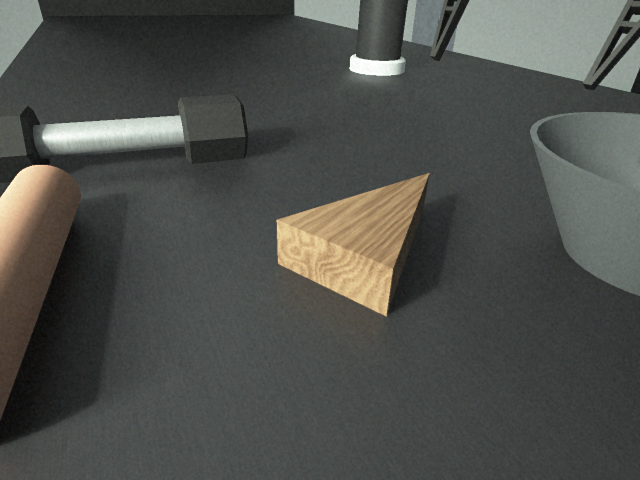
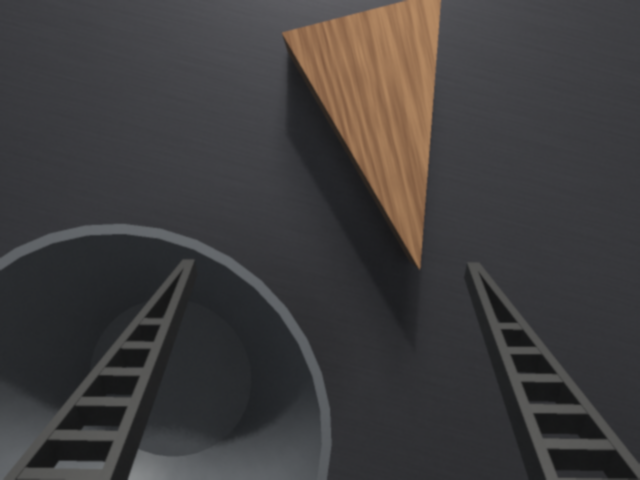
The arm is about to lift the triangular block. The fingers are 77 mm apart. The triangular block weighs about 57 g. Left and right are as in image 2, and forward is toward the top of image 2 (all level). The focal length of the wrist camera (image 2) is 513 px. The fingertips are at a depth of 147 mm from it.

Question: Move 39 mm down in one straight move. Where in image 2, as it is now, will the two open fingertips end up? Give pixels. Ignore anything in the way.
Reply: [224, 252] and [437, 255]

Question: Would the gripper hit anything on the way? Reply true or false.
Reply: true

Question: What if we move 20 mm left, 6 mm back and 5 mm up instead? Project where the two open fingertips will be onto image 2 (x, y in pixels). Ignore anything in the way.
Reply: [119, 289] and [395, 292]

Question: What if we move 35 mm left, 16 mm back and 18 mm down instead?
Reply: [105, 308] and [341, 311]
